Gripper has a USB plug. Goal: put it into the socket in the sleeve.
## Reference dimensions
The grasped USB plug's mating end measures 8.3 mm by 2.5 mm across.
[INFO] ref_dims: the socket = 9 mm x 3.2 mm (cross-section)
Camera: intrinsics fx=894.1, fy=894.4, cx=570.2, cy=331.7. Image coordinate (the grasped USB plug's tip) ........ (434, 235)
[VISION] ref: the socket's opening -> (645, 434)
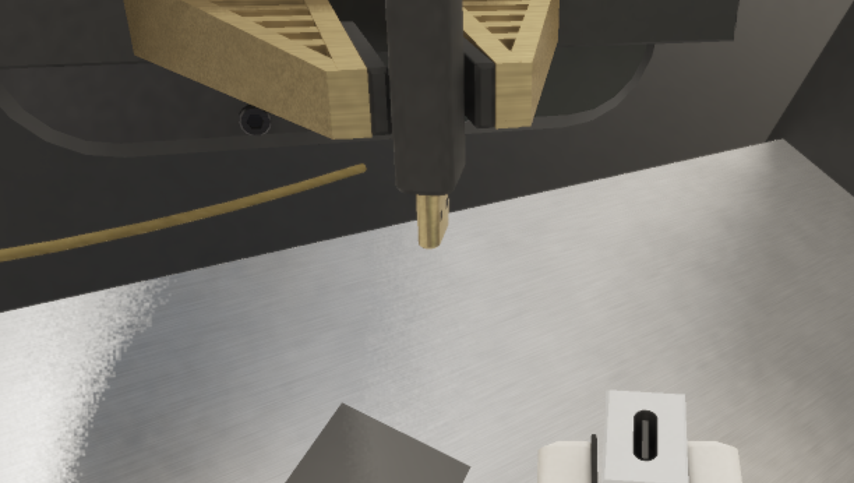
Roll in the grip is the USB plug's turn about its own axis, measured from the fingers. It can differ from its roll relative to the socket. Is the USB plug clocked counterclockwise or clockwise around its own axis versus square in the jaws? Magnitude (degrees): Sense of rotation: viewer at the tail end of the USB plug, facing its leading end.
clockwise, 23°
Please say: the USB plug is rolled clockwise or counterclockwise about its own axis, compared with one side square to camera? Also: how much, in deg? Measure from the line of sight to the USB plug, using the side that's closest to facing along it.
clockwise, 11°
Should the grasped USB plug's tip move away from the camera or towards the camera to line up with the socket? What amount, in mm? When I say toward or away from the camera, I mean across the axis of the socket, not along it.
towards, 8 mm
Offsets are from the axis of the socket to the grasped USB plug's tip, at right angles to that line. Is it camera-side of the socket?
No.
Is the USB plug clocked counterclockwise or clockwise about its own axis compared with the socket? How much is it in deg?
counterclockwise, 1°
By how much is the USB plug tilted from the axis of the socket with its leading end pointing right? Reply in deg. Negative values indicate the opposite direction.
-2
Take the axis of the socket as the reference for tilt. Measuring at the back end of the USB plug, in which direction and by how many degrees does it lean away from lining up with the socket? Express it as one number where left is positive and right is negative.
-2°
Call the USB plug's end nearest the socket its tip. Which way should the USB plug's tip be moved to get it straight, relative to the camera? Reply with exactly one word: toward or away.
away
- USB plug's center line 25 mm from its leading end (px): (425, 11)
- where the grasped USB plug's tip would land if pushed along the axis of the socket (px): (450, 392)
